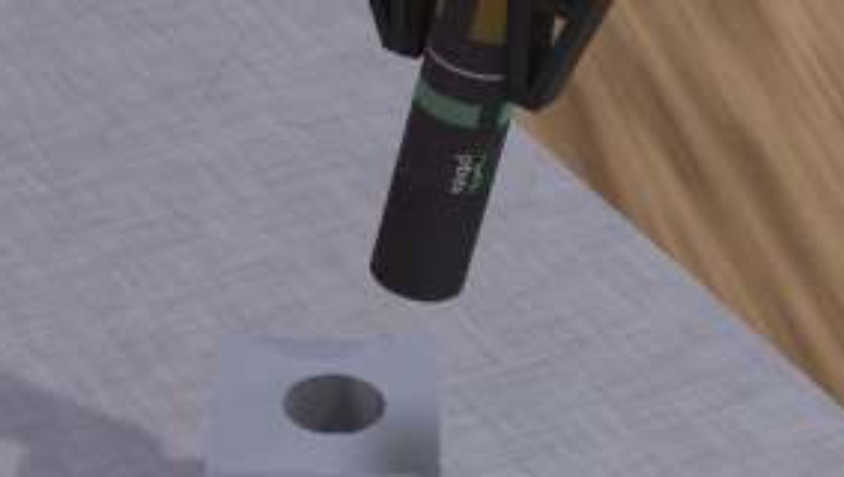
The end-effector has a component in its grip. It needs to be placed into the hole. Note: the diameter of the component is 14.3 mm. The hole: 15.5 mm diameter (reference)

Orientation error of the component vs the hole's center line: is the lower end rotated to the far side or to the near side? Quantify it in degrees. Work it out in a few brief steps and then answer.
If it were straight, the component would be seen about 57° from end-on
It's seen about 59° from end-on
Its top leans 59 - 57 = 2° to the far side, so its lower end points to the near side
=> 2° to the near side
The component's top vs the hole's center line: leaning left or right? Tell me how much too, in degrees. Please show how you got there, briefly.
Lower end at (416, 276)
30 mm back along its center line: (464, 99)
If it were straight, that would be at (427, 98)
The difference has a component of 37.0 px right
At about 7.09 px/mm, that's 37.0 / 7.09 = 5.2 mm
Its top leans asin(5.2 / 30) = 10° that way, so its lower end points left
=> 10° right
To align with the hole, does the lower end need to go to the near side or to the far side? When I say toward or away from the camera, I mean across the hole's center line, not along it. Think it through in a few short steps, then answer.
Lower end at (416, 276), hole at (333, 403)
Gap along the axis ≈ 15.3 mm
Pushed straight in, it lands at (410, 361)
Its miss has a component of 45.2 px to the far side
Scale that way ≈ 3.83 px/mm
Offset = 45.2 / 3.83 = 11.8 mm
=> near side
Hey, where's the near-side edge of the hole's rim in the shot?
(331, 434)
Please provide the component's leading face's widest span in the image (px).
96
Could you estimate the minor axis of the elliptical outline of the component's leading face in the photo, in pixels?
50
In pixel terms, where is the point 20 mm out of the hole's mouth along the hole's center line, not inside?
(338, 291)
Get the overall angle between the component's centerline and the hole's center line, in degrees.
10
